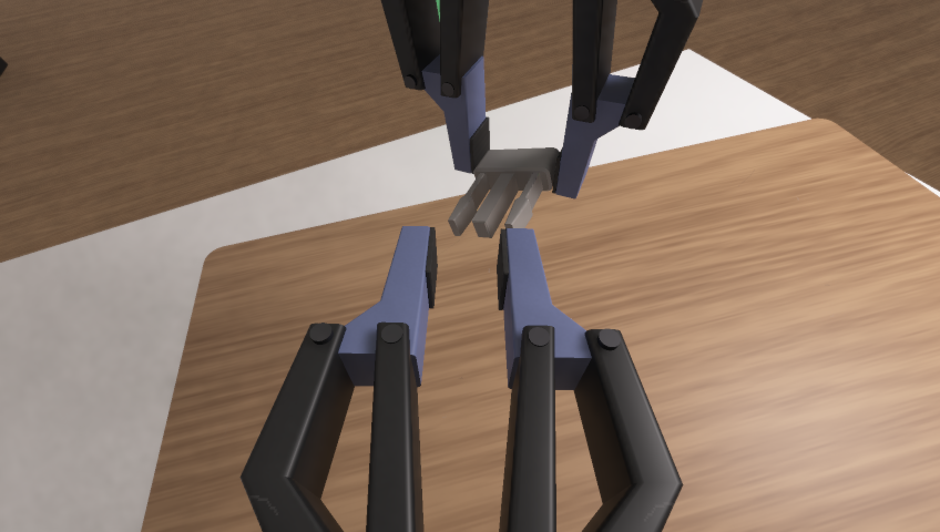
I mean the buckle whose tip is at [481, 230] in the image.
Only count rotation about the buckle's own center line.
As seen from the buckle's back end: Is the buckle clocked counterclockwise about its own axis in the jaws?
No
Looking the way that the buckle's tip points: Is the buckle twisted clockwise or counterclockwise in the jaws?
Clockwise
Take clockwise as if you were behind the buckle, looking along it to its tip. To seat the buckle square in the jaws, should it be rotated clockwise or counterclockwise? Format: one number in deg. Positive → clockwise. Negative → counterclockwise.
-16
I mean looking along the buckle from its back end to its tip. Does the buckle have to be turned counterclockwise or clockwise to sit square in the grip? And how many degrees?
Counterclockwise, 16 degrees
